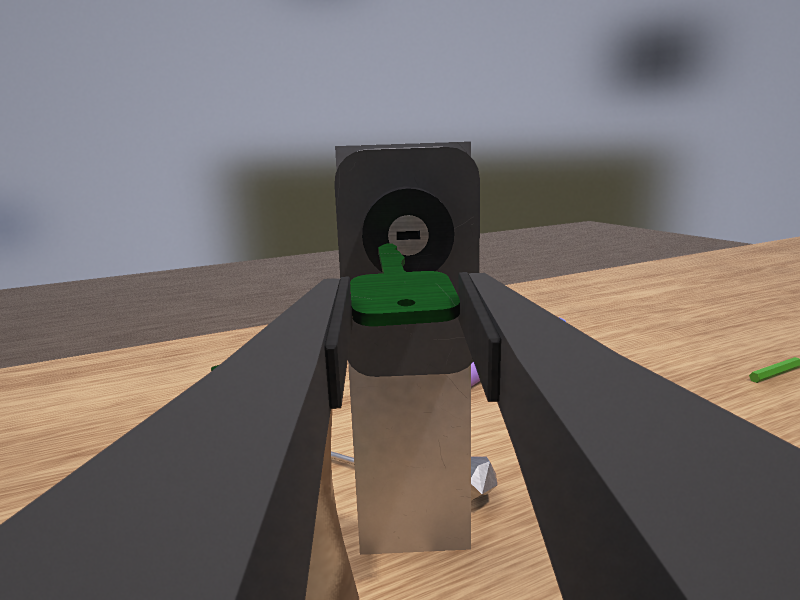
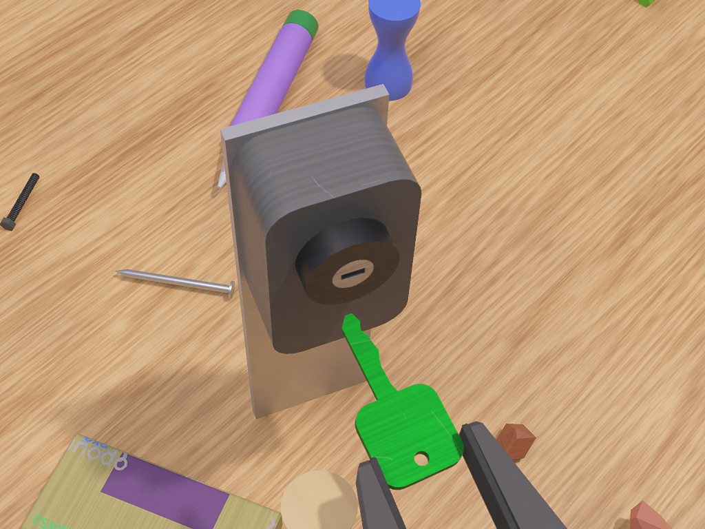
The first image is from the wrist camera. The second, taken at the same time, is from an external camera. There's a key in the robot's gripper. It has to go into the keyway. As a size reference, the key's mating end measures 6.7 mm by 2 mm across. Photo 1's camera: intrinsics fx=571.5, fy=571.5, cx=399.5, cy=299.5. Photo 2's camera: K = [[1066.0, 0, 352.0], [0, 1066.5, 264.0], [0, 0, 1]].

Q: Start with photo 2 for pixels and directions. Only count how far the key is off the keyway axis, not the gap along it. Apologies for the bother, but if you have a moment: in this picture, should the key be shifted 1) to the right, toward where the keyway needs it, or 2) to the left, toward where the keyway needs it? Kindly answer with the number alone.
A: 1
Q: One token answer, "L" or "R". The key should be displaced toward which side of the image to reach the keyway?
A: R
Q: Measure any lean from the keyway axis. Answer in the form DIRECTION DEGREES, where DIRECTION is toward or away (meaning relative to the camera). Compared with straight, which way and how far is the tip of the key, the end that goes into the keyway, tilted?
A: toward 9
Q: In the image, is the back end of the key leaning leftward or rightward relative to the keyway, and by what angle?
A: Rightward, 2°
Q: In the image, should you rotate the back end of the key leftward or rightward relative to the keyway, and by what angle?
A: Leftward, 2°
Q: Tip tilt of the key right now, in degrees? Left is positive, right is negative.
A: +2°
